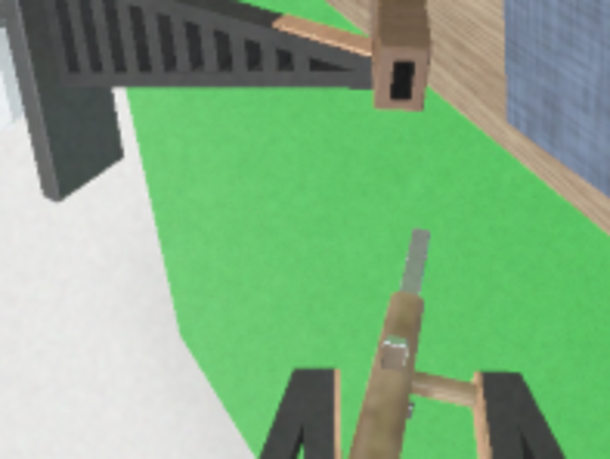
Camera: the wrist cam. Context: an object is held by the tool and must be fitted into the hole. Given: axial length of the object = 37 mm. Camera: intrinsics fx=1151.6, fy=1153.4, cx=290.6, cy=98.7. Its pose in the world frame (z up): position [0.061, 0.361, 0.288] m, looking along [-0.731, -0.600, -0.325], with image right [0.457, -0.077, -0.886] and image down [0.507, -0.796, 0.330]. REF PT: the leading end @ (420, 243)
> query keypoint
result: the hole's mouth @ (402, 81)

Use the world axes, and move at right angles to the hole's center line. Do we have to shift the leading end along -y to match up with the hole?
no
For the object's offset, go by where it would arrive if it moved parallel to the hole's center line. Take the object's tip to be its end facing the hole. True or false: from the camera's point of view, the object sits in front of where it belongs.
False
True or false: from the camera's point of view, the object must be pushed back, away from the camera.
False
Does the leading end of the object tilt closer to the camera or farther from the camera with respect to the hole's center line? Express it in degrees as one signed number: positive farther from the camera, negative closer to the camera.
-8
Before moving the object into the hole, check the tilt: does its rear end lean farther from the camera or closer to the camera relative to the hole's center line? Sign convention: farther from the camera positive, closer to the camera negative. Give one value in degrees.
8
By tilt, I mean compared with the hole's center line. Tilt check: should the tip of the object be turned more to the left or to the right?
left
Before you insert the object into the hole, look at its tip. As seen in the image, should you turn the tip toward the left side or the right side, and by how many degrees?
The left side, 13 degrees
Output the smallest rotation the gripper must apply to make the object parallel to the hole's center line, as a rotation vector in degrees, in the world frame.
[-4, 13, 7]
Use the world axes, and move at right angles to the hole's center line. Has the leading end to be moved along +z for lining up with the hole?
yes
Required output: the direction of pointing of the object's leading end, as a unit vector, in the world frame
[-0.74, 0.13, -0.66]
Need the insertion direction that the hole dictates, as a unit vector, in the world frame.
[-0.87, -0.02, -0.49]
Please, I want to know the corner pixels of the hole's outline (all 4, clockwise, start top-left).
(393, 60), (416, 61), (410, 101), (389, 100)
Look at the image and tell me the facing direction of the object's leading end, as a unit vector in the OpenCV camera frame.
[0.24, -0.70, 0.68]
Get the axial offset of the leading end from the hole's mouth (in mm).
28.5 mm
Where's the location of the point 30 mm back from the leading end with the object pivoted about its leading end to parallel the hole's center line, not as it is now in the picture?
(435, 434)
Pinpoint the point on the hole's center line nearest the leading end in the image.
(411, 210)
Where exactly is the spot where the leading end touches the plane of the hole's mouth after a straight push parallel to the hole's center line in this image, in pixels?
(409, 111)
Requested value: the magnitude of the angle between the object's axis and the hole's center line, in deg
15°
